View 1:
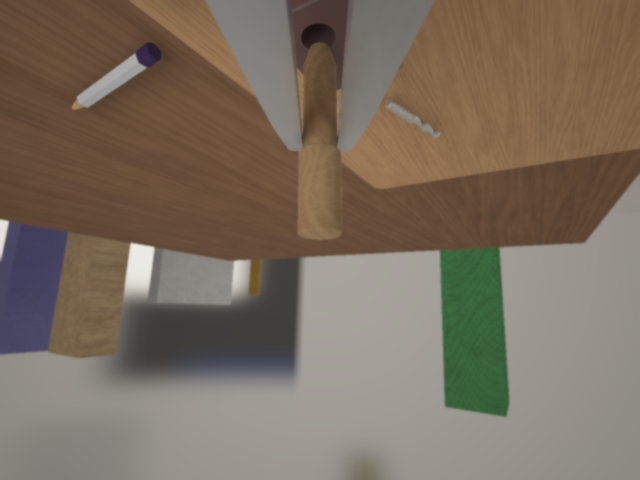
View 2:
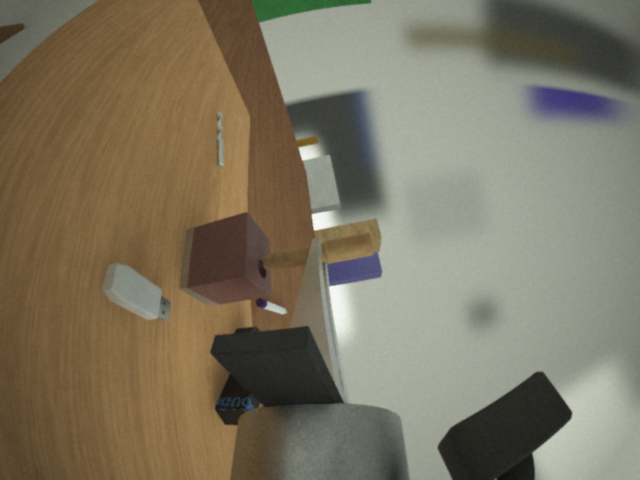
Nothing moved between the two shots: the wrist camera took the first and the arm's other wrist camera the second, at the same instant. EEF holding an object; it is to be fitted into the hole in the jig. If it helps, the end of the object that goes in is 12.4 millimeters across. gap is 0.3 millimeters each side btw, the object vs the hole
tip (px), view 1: (319, 50)
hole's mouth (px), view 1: (318, 37)
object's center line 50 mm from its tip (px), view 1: (319, 171)
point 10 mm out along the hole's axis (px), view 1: (319, 60)
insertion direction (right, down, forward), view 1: [-0.04, -0.97, 0.22]
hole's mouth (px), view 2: (262, 269)
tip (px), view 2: (265, 263)
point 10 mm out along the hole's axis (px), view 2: (276, 266)
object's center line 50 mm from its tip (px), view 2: (337, 250)
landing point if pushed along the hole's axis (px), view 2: (263, 264)
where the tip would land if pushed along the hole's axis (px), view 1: (319, 47)

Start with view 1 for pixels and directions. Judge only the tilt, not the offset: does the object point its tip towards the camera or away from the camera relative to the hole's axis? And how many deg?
0°

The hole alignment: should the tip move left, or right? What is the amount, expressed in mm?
0 mm

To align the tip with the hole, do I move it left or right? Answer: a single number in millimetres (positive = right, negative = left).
0

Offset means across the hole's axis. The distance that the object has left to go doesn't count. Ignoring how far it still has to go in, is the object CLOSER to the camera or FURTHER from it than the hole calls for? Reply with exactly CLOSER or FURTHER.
FURTHER

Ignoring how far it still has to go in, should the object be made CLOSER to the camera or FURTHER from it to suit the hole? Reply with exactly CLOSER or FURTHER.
CLOSER

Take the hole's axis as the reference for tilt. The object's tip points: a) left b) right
b

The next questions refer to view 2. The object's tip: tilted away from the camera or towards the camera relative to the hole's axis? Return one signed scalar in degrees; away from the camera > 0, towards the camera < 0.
-1

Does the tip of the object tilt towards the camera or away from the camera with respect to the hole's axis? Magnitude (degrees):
towards, 1°
